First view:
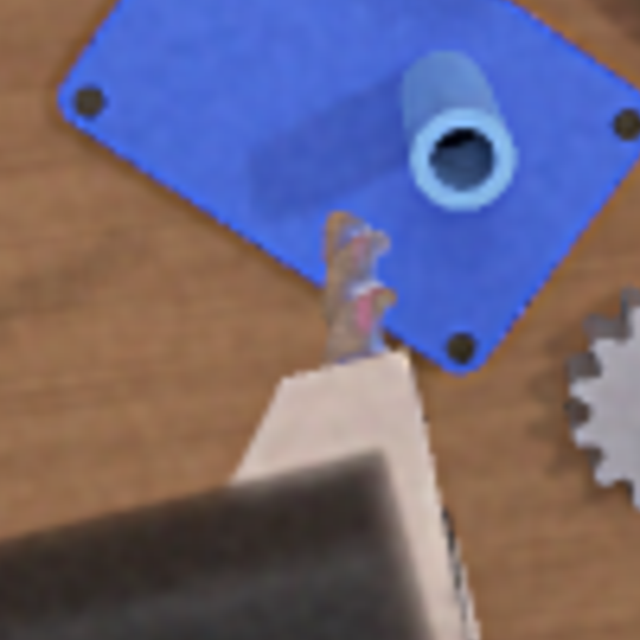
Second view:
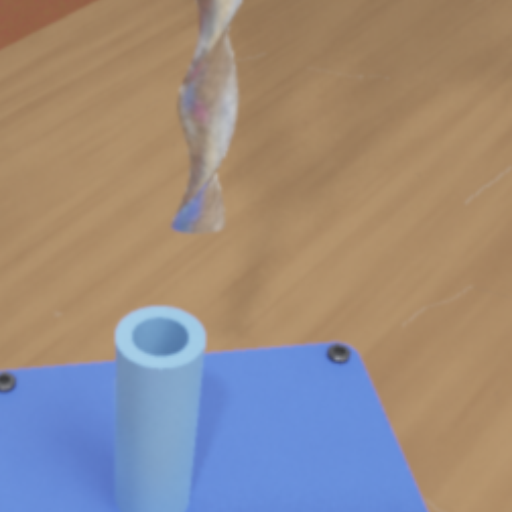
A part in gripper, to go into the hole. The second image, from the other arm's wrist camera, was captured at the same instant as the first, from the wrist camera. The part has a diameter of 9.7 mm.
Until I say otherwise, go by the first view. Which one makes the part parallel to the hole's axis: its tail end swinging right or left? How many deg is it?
0°
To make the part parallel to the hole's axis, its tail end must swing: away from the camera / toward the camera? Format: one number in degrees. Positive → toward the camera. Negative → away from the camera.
0
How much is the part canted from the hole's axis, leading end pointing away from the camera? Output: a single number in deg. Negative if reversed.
0
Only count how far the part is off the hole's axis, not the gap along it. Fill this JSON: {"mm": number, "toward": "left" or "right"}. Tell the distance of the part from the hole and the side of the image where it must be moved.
{"mm": 17, "toward": "right"}
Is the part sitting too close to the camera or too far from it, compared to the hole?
Too far
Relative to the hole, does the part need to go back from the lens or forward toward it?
Forward toward the lens, 5 mm.
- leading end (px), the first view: x=355, y=232
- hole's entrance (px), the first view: x=462, y=159
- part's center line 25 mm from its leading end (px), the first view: x=358, y=287
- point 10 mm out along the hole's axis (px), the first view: x=467, y=176
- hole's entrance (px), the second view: x=160, y=336
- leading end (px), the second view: x=197, y=226
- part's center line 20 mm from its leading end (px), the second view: x=205, y=124
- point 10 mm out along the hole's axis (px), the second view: x=162, y=292
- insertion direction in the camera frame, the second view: [0.03, 0.68, 0.73]
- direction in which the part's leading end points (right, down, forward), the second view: [0.03, 0.68, 0.74]
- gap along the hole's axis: 11 mm
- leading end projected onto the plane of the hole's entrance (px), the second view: x=193, y=274
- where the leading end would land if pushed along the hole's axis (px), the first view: x=354, y=211
